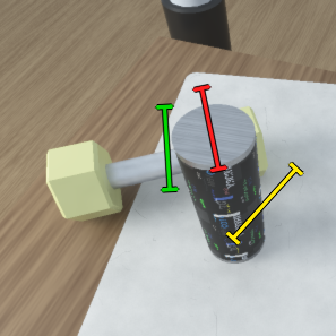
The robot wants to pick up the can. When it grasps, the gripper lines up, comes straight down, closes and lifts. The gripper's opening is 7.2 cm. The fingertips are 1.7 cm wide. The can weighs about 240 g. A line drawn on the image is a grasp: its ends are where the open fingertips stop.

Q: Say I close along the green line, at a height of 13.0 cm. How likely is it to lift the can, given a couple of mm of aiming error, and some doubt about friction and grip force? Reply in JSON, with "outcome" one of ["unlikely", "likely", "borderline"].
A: {"outcome": "unlikely"}
